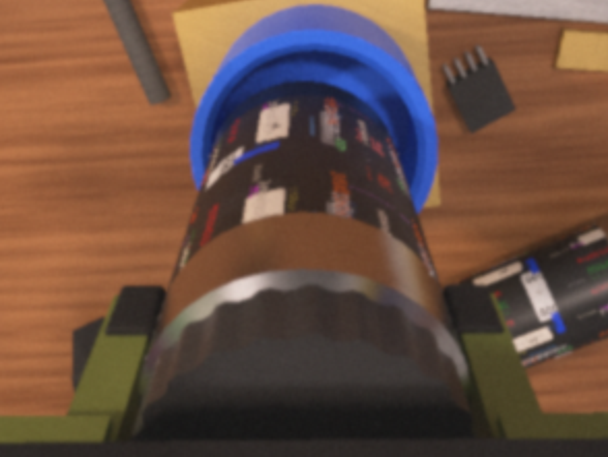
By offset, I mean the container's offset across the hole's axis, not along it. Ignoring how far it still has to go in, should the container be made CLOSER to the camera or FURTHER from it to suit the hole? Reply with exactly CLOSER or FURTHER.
CLOSER

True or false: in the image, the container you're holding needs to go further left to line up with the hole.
False

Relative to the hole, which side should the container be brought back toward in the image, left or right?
Right
